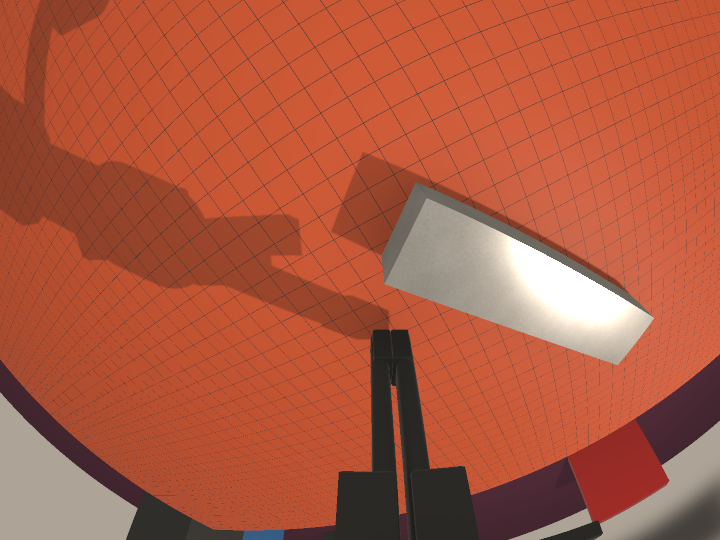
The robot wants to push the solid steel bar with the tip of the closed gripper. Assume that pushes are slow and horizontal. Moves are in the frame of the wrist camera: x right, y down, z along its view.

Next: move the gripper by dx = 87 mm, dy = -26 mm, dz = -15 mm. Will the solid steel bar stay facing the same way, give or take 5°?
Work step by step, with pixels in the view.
The push goes from [389, 344] to [556, 292].
In the view, it goes mostly right.
The center of mass is at [545, 291].
The push's line passes through the center of mass.
Pushing right, through the center of mass, slides it with almost no turn.
Answer: Yes
